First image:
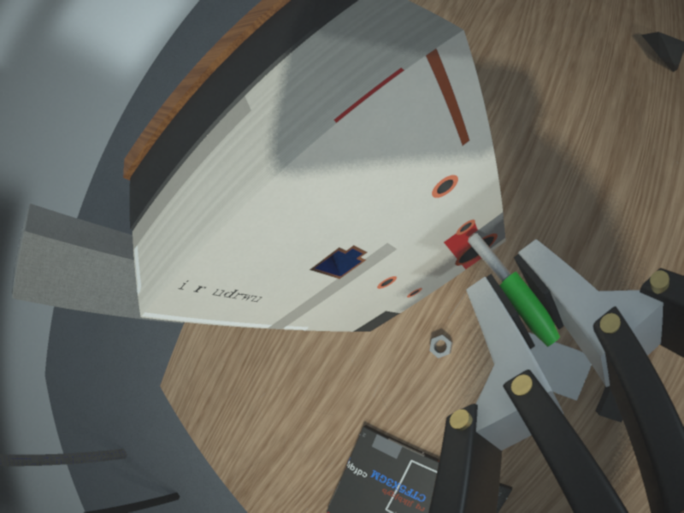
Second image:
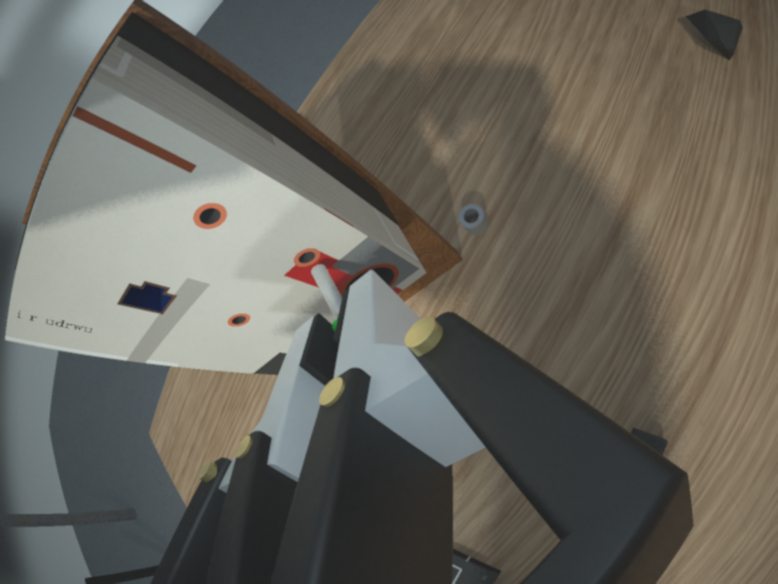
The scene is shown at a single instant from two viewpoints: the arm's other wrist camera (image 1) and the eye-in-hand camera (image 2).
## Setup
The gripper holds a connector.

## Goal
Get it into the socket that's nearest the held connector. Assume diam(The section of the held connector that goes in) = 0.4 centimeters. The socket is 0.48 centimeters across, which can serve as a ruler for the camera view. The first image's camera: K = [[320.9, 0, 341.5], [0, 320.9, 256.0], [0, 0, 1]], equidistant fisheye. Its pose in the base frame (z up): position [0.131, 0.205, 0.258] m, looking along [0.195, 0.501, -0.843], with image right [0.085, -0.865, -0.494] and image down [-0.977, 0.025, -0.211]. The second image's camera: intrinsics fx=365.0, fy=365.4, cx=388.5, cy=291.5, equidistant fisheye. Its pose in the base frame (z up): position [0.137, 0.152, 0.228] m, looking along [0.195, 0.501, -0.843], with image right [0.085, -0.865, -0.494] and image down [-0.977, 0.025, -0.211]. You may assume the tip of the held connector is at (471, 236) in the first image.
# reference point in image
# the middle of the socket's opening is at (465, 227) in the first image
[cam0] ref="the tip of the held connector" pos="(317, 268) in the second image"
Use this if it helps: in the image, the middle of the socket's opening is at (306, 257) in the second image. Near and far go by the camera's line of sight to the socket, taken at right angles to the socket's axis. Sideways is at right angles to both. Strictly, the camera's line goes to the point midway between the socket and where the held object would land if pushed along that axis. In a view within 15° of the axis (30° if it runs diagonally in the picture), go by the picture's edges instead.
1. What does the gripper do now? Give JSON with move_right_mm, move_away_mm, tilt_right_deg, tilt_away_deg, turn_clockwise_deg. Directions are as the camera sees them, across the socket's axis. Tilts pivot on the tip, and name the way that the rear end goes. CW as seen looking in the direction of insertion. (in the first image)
{"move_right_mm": 0.2, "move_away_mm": -3.0, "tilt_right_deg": -5, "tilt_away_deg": -1, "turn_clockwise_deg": 0}
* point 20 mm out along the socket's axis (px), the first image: (501, 279)
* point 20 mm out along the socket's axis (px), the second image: (332, 320)
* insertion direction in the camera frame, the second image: [-0.41, -0.80, 0.44]
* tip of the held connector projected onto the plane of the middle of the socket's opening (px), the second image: (314, 260)
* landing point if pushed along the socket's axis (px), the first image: (467, 229)
